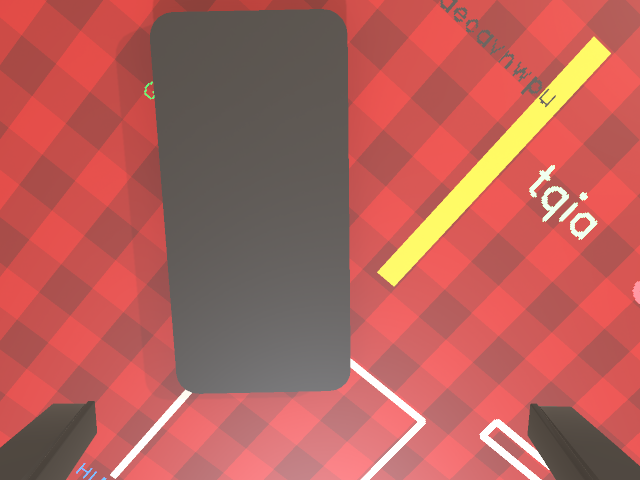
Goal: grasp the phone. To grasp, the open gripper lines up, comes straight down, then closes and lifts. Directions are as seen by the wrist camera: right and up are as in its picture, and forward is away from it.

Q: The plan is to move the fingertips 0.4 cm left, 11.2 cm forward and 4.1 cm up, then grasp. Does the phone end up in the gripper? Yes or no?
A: No

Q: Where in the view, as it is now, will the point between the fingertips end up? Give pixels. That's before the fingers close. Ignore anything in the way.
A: [306, 218]

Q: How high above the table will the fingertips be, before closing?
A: 0.5 cm
